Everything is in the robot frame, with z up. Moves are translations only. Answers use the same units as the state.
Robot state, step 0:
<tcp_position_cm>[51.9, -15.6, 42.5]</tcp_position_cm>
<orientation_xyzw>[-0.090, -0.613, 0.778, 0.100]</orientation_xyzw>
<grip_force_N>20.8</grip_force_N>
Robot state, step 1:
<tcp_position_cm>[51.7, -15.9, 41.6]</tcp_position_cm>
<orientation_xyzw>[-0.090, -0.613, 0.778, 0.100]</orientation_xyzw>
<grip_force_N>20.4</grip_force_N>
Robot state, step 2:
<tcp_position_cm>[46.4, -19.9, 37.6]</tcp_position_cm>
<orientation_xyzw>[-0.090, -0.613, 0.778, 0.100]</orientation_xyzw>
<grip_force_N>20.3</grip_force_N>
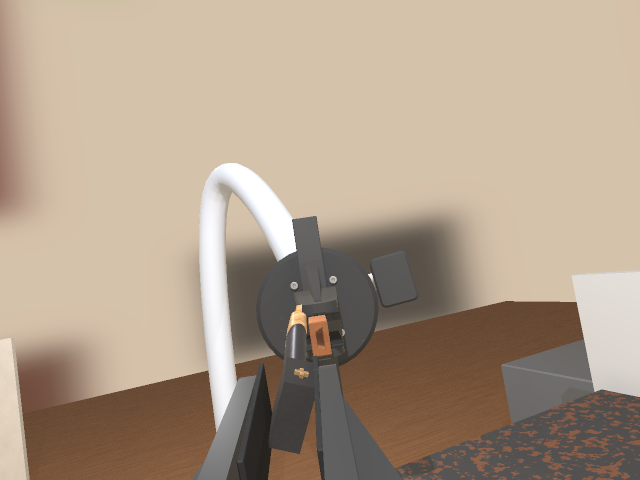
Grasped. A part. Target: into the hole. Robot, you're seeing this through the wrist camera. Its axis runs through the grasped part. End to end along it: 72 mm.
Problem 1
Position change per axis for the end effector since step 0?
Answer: [-5.5, -4.3, -4.9]
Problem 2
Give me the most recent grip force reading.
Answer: 20.3 N
